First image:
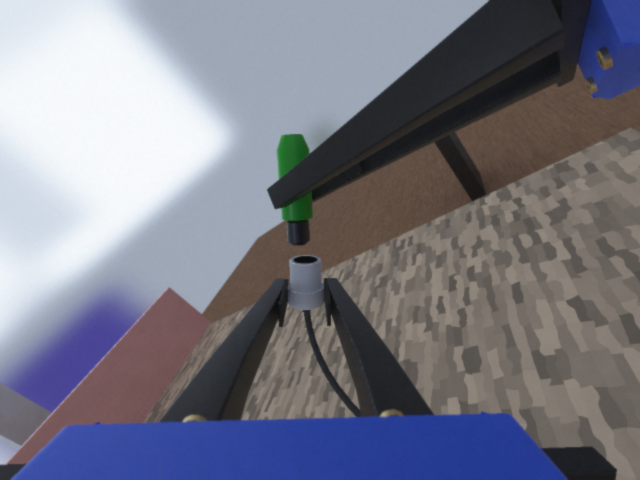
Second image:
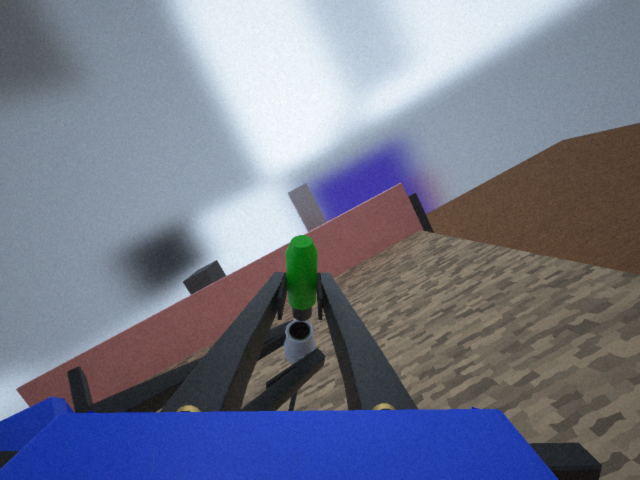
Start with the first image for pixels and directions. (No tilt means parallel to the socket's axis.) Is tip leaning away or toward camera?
toward

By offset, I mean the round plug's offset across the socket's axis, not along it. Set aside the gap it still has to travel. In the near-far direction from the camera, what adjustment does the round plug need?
Move it nearer the camera.

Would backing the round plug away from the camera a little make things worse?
Yes

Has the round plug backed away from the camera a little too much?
Yes

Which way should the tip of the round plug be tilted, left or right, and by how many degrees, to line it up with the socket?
Left, 2.6 degrees

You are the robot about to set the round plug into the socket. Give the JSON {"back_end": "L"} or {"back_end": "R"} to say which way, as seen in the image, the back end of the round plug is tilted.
{"back_end": "L"}

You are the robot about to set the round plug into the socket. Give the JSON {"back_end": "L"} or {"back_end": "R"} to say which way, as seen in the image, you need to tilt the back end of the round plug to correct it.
{"back_end": "R"}

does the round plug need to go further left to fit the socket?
no

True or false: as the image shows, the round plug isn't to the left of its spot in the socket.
False
